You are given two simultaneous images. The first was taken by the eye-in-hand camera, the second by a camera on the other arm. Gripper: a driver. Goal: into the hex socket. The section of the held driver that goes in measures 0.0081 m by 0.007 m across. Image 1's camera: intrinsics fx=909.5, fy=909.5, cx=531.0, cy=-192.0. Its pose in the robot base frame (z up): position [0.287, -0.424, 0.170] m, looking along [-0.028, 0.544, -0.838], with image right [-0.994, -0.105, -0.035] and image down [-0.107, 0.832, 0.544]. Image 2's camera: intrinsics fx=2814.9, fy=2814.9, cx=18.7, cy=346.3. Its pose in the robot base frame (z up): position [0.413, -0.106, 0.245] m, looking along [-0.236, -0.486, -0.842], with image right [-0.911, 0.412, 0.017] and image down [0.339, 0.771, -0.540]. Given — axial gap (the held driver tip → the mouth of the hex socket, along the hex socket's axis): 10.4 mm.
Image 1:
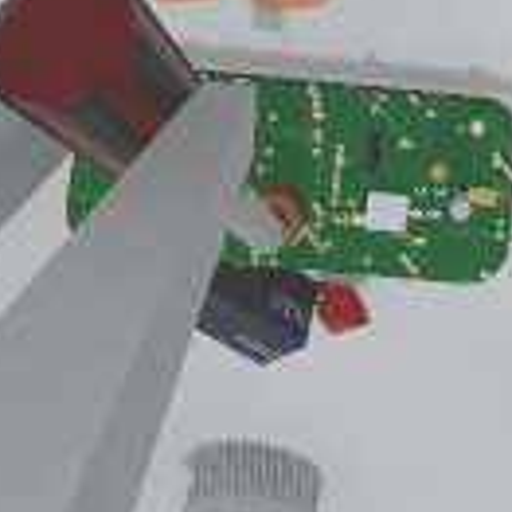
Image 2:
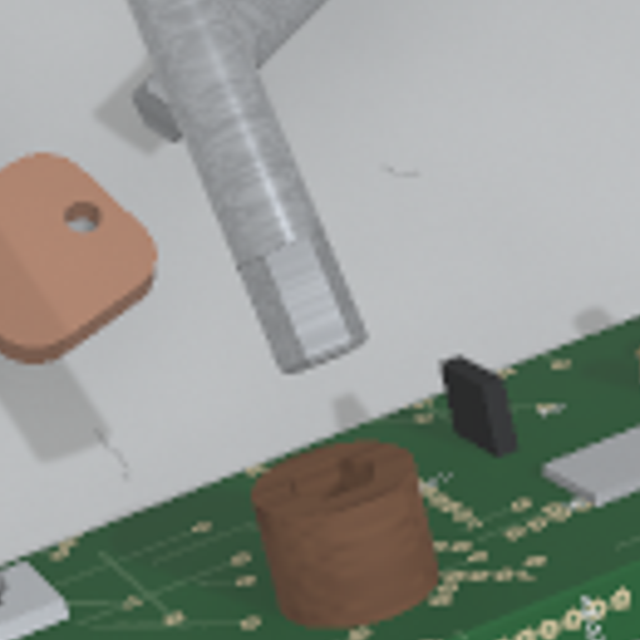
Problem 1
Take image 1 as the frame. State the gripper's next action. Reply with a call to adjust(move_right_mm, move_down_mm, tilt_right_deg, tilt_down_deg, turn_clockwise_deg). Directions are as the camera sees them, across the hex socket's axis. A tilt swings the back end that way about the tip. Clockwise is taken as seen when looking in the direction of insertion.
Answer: adjust(-2.0, -0.1, -3, 27, -11)
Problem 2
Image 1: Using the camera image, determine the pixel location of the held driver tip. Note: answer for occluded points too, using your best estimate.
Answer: (269, 237)
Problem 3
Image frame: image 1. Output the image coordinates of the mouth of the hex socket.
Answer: (271, 222)
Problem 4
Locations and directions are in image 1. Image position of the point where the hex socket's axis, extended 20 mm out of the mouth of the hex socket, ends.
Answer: (250, 251)
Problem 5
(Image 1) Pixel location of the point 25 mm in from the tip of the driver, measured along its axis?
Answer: (251, 220)
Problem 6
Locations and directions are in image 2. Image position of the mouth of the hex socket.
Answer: (332, 478)
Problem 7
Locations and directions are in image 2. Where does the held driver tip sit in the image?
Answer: (326, 359)
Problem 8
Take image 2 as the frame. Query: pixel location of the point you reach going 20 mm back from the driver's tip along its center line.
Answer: (237, 144)
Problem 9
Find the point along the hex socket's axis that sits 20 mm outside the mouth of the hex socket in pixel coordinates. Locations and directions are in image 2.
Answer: (281, 264)
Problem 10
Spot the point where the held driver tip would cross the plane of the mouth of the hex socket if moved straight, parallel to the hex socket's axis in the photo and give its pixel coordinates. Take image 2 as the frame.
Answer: (352, 469)
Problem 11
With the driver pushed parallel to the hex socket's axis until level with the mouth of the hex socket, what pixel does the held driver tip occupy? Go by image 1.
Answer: (279, 223)
